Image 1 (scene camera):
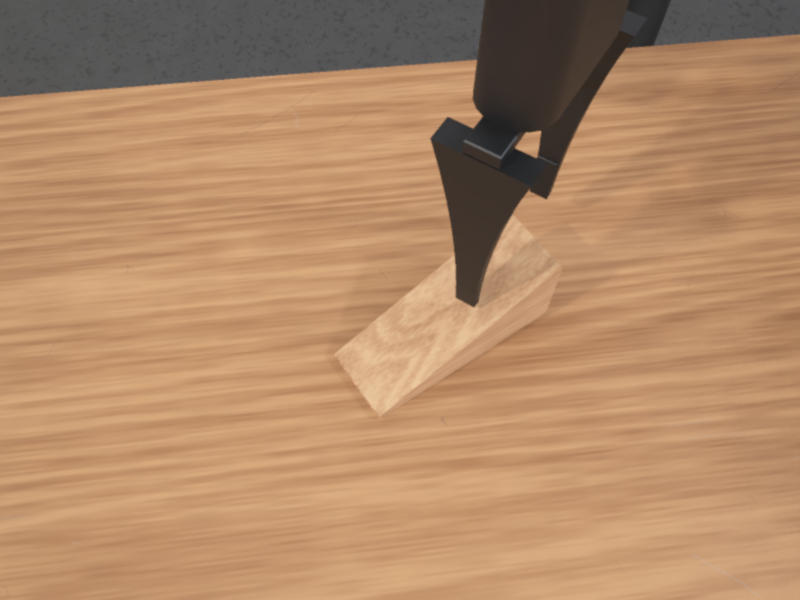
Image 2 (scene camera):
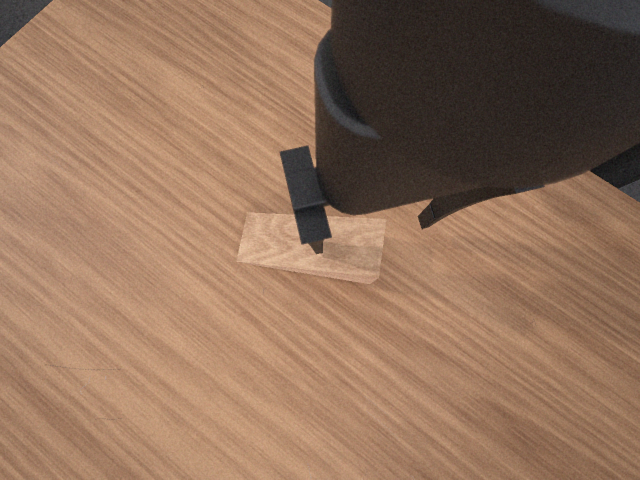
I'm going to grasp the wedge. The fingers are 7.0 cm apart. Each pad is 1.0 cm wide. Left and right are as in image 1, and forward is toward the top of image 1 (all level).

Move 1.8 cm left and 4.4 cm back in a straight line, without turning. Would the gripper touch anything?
Yes.
